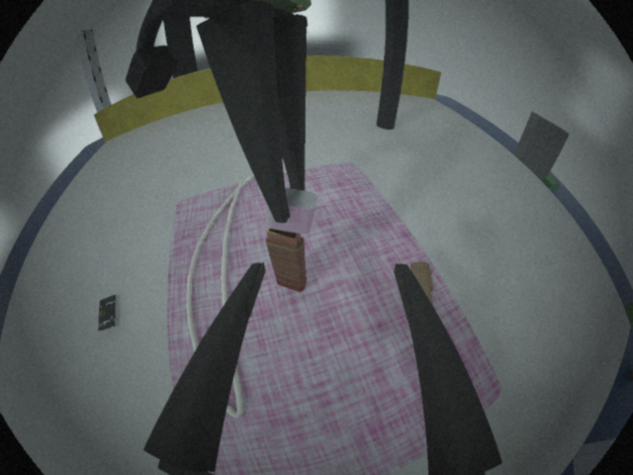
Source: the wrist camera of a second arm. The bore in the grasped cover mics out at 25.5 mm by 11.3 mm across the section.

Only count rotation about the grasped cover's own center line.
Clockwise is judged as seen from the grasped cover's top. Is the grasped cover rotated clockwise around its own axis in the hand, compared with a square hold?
No
